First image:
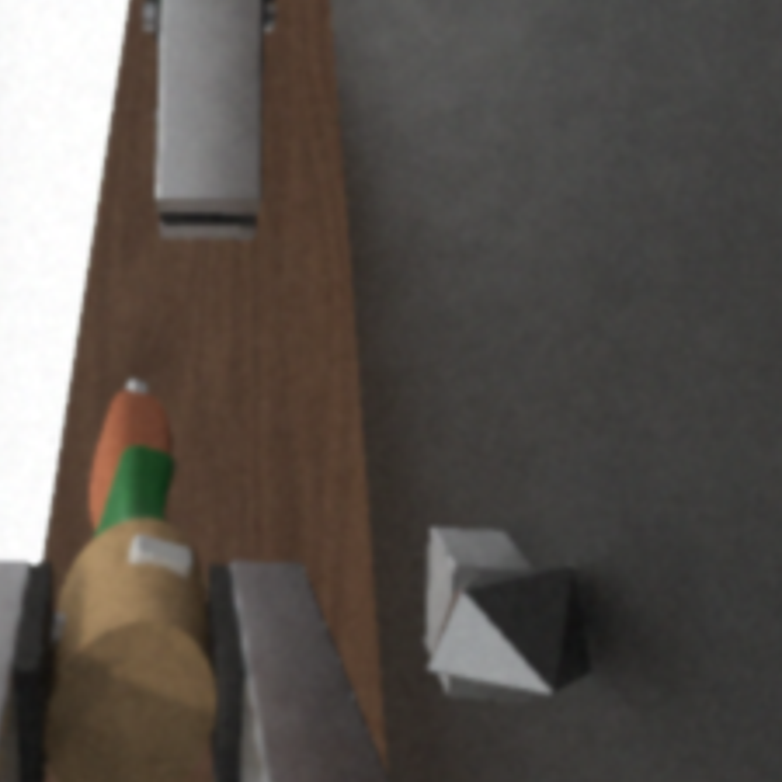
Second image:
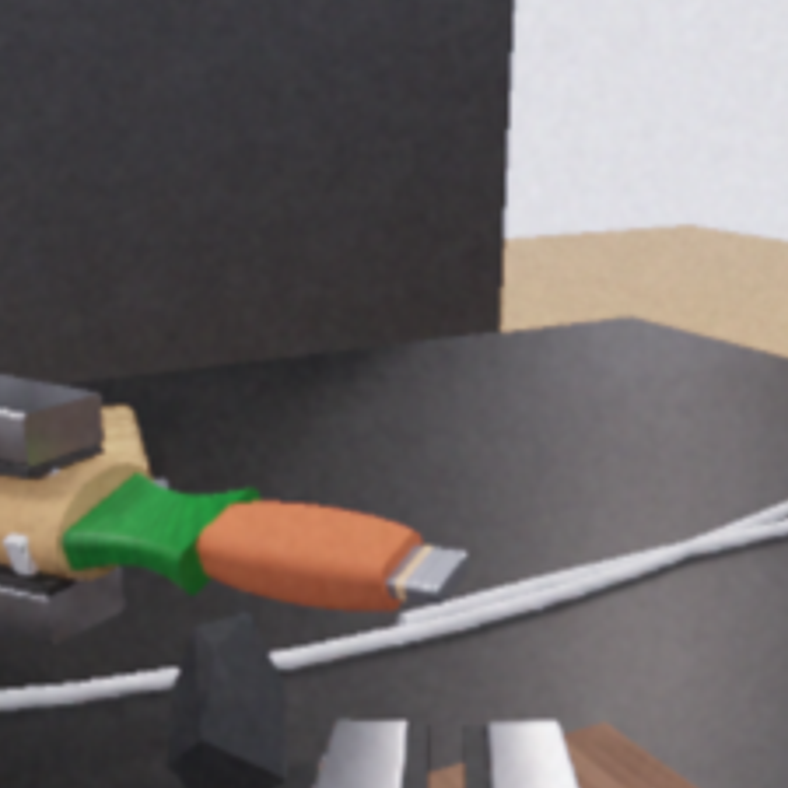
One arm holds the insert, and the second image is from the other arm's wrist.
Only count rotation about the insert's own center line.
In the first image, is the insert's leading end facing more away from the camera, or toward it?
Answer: Away

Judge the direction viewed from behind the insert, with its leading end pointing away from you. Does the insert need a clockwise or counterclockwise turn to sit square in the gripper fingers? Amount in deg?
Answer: Counterclockwise, 17 deg
